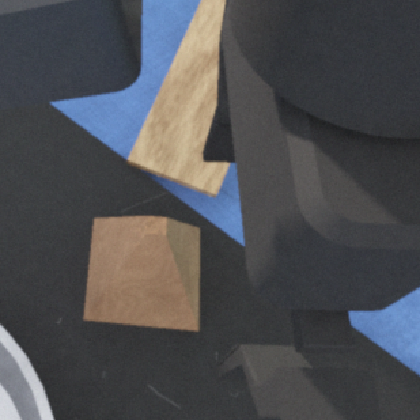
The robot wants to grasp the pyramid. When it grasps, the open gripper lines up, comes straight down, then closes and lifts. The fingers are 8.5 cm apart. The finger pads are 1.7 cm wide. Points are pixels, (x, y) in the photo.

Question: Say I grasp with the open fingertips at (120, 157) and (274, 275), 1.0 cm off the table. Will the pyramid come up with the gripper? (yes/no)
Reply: no
